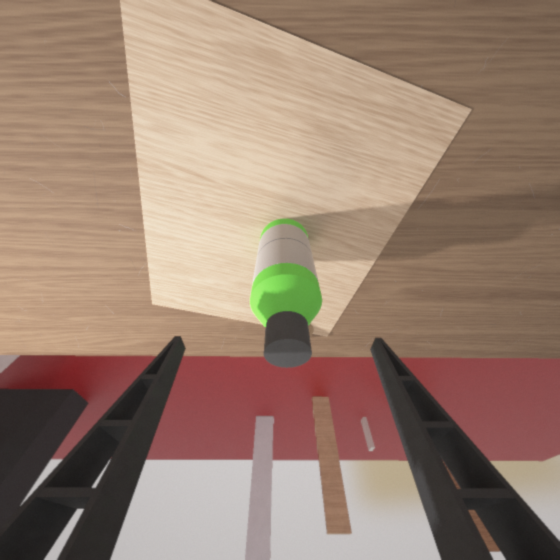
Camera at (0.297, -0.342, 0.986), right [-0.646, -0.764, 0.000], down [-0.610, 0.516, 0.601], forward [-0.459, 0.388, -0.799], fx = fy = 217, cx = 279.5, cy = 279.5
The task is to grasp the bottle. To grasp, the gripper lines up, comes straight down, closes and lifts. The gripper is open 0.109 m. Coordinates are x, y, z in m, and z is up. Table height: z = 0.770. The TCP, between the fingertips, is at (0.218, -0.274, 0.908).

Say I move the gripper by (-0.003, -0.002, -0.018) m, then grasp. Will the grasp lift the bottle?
Yes

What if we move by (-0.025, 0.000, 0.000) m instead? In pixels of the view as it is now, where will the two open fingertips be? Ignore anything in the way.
(217, 361) and (390, 362)

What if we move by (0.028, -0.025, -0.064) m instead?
(202, 233) and (356, 235)

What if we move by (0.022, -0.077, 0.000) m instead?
(250, 236) and (527, 238)

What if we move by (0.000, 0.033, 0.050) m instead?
(100, 463) and (341, 464)

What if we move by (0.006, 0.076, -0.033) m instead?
(136, 342) and (269, 343)

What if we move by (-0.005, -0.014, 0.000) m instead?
(206, 335) and (399, 336)

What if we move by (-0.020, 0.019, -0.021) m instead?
(201, 342) and (350, 342)

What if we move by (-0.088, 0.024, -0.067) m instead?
(264, 338) and (367, 339)
